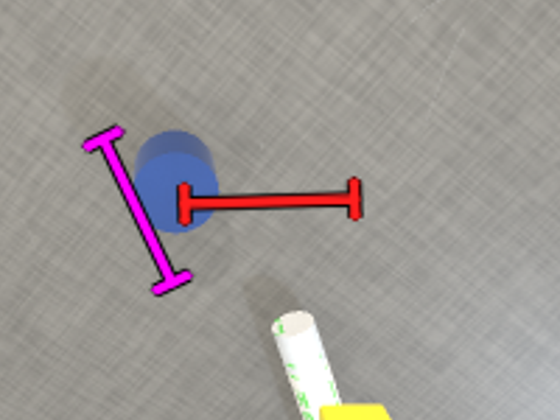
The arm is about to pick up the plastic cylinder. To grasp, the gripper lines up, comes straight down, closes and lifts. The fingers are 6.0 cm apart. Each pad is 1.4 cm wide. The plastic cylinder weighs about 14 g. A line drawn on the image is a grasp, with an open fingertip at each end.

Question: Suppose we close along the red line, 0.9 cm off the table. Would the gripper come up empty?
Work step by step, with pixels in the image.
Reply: Open fingertips: [184, 203] and [354, 198]
Way in: a finger hits the plastic cylinder at [185, 202].
Answer: Yes
